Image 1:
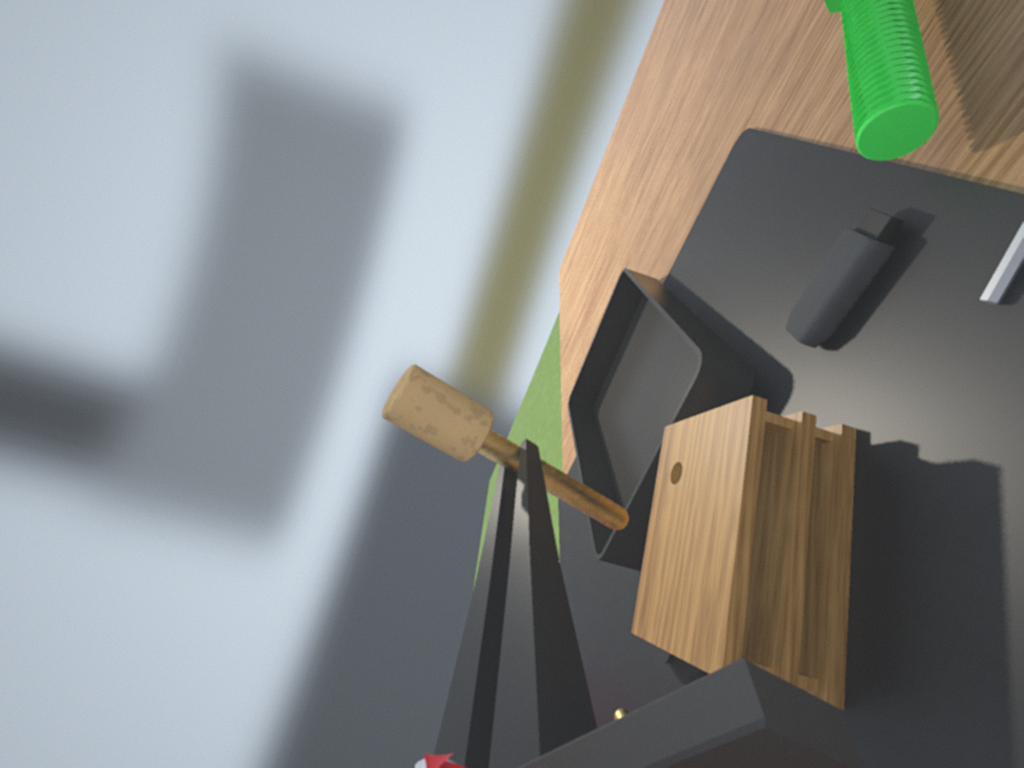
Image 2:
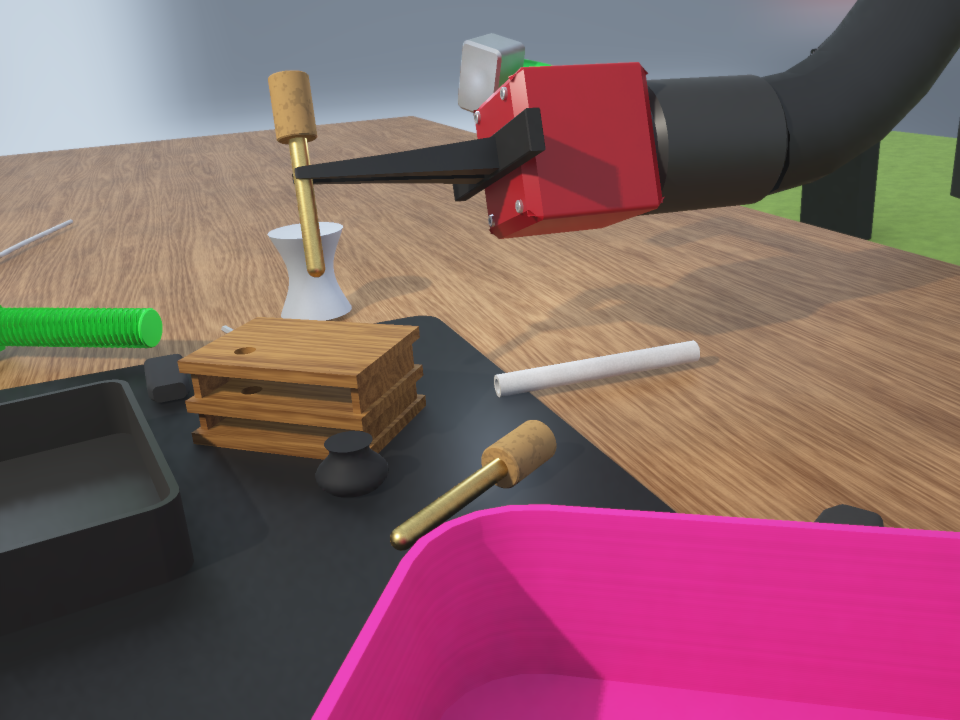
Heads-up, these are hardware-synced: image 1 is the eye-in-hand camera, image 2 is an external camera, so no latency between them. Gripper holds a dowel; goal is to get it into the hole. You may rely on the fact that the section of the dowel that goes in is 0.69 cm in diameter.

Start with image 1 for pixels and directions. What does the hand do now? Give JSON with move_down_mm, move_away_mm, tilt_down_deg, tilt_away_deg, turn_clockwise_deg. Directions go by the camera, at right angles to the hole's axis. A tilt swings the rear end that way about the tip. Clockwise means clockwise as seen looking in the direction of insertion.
{"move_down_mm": -19.5, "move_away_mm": 23.9, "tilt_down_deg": 13, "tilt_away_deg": 14, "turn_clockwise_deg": 0}
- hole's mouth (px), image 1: (676, 473)
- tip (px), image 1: (624, 522)
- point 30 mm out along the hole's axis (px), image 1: (596, 449)
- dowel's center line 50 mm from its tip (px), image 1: (485, 440)
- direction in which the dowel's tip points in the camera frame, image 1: [0.80, 0.51, 0.31]
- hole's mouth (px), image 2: (244, 350)
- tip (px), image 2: (317, 277)
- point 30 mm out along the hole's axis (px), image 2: (232, 274)
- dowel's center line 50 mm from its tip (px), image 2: (298, 146)
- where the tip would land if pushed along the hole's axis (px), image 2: (325, 336)
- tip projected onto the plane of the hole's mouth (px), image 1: (699, 543)
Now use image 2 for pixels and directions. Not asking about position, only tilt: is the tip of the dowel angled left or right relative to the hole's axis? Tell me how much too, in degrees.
0 degrees
